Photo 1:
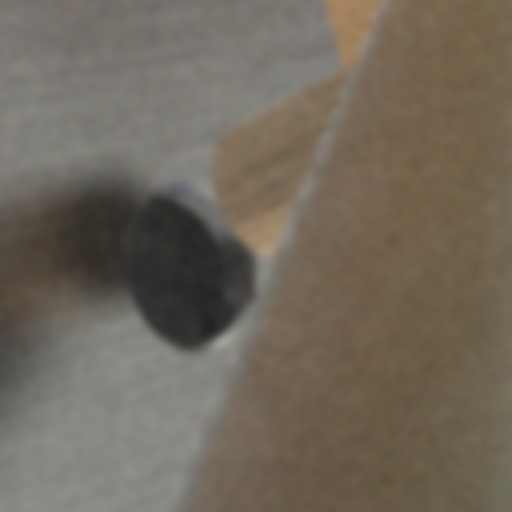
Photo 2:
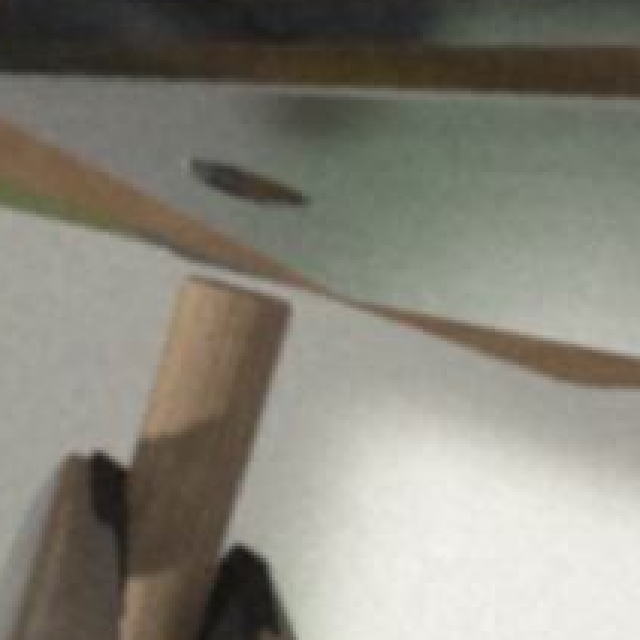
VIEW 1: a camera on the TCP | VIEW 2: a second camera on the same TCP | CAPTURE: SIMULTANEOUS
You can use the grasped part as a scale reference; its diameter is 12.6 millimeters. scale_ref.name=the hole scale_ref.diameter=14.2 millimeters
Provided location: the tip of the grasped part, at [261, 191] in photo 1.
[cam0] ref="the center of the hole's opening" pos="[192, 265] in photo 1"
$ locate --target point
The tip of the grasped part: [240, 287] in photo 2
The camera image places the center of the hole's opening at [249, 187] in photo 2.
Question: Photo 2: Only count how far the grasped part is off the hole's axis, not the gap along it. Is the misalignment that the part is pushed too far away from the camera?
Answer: Yes

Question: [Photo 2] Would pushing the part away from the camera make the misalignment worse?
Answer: Yes

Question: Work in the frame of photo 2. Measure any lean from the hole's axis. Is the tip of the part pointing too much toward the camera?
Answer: Yes

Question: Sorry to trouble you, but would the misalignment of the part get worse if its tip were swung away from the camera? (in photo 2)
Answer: No

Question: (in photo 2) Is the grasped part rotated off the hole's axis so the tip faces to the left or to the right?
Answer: left

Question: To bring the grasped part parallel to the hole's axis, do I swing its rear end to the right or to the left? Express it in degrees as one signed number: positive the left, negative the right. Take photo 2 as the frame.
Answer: 3
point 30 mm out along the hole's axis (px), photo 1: [434, 190]
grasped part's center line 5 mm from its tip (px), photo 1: [299, 172]
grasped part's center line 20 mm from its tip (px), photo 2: [189, 462]
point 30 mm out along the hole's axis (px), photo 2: [157, 453]
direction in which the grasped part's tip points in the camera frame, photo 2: [0.27, -0.96, -0.07]
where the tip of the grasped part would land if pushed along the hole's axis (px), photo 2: [269, 201]
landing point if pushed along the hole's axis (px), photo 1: [187, 216]
